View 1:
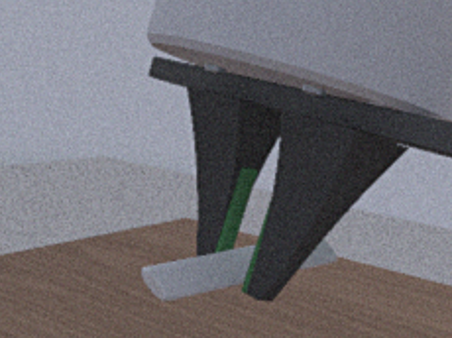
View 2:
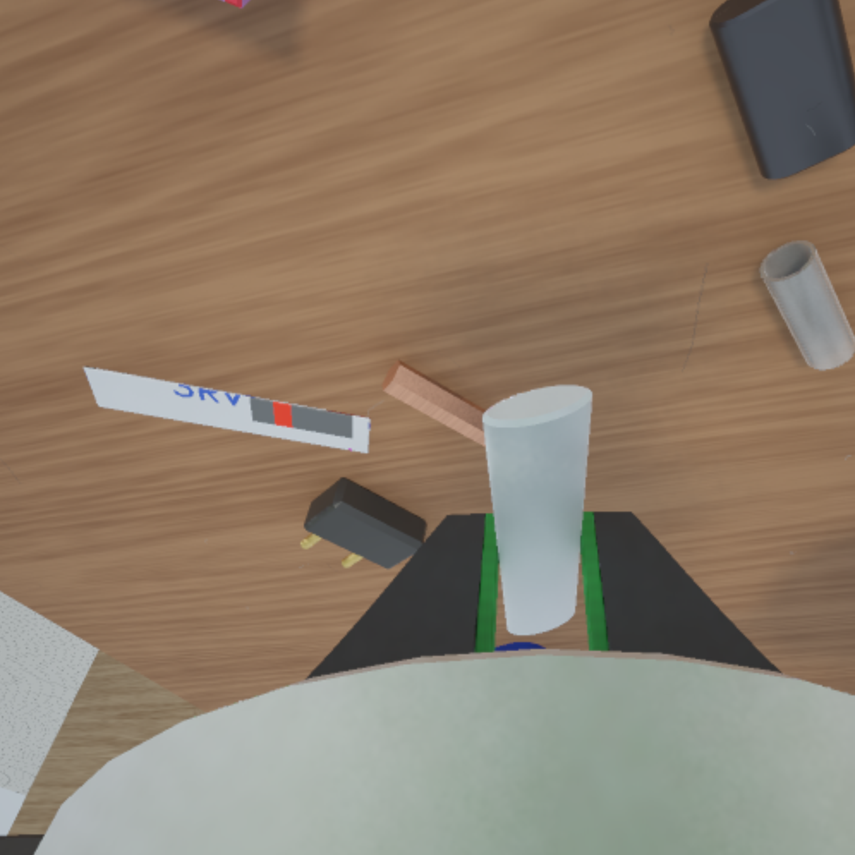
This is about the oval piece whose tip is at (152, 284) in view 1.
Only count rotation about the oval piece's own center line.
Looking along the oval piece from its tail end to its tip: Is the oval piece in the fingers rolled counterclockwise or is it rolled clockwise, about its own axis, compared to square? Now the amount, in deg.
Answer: 17° counterclockwise
